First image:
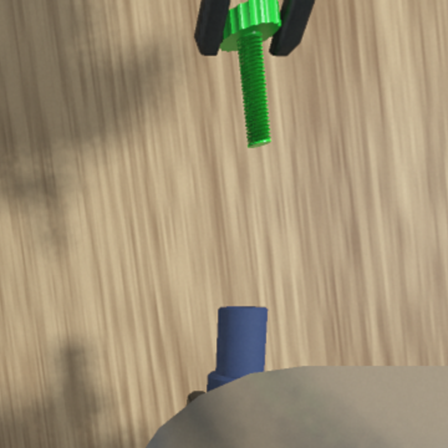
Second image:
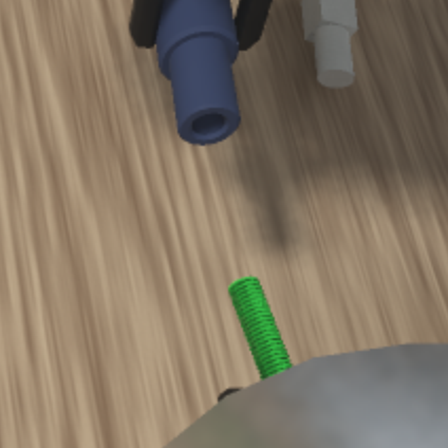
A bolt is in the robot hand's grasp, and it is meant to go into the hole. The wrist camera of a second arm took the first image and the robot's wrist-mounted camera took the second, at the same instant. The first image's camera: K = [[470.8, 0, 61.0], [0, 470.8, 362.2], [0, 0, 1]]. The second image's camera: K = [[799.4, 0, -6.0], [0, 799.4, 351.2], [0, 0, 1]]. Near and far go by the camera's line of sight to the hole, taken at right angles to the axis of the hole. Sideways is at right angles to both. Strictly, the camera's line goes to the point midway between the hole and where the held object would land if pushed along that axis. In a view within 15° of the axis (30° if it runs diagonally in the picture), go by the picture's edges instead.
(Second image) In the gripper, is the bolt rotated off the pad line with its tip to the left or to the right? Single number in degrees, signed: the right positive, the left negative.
-10

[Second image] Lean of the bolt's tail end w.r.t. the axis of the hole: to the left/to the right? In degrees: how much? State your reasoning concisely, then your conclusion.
Tip at [243, 284]
10 mm back along its center line: [270, 355]
If it were straight, that would be at [254, 357]
The difference has a component of 15.6 px to the right
At about 8.86 px/mm, that's 15.6 / 8.86 = 1.8 mm
Its tail end leans asin(1.8 / 10) = 10° that way, so its tip points to the left
=> 10° right

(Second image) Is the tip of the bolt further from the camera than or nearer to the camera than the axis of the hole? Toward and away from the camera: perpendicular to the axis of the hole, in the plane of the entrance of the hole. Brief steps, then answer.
The second image: tip at [243, 284], hole at [209, 127]
The first image: tip at [259, 144], hole at [242, 306]
Let g be the gap along the axis, d the offset away from the second image's camera, and s the offset to the right in the second image
s ≈ 1.2 mm
In the second image it looks 19.6 mm out along the axis: 0.78 g + 0.63 d = 19.6
In the first image it looks 27.8 mm out along the axis: 1.0 g + 0.03 d - 0.02 s = 27.8
Solving: g = 27.9 mm, d = -3.5 mm
=> nearer

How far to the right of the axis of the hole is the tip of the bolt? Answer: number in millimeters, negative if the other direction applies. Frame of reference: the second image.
+1.2
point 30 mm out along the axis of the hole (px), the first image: [250, 138]
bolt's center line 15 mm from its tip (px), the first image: [250, 50]
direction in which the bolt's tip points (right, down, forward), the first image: [0.18, 0.97, 0.19]
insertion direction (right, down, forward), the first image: [0.01, 0.99, 0.15]
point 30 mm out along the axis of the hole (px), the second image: [237, 312]
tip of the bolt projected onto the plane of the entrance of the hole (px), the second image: [215, 109]
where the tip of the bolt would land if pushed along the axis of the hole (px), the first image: [250, 307]

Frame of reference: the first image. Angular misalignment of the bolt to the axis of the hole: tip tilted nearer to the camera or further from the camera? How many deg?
6° further

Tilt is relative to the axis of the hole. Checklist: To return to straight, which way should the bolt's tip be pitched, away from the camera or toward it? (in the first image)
The tip should be pitched 6° toward the camera.
